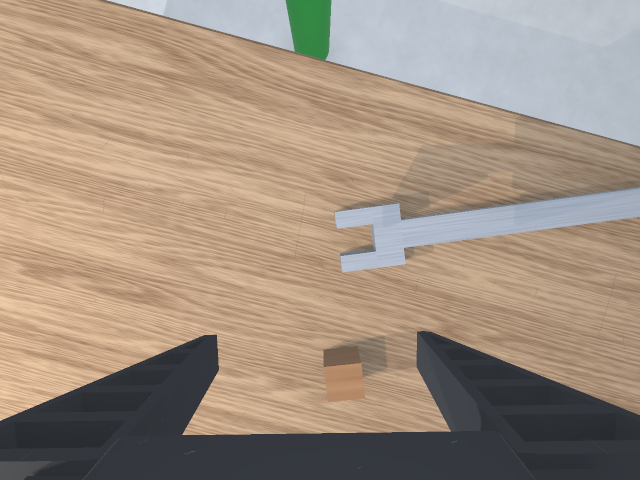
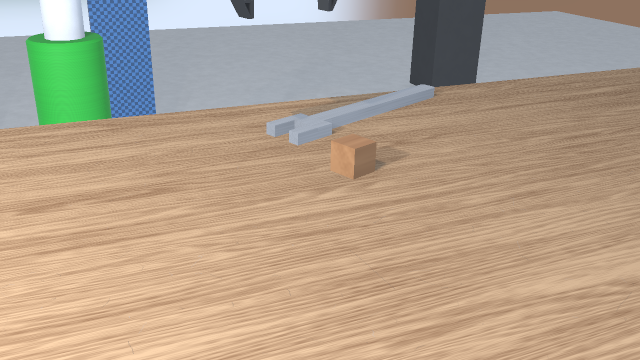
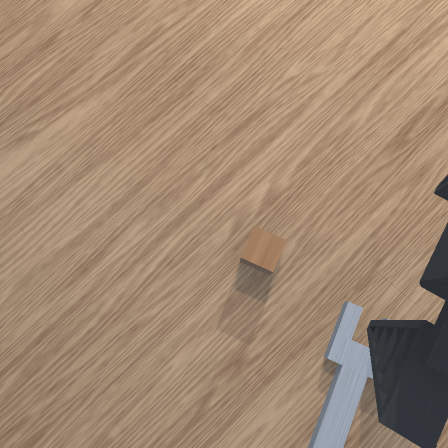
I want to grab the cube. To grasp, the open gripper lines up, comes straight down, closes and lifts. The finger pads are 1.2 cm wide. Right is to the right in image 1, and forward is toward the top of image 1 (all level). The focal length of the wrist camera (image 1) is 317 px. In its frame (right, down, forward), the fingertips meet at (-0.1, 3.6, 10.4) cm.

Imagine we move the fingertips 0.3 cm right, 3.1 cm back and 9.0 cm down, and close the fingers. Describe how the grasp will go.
The fingers miss it, and close on air.

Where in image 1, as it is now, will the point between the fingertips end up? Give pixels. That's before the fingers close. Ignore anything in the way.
(324, 331)

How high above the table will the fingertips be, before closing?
1.4 cm

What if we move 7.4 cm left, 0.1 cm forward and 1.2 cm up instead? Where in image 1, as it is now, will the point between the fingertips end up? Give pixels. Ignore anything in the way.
(60, 365)

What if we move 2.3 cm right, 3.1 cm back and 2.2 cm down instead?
(374, 398)

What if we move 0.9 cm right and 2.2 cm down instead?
(339, 325)
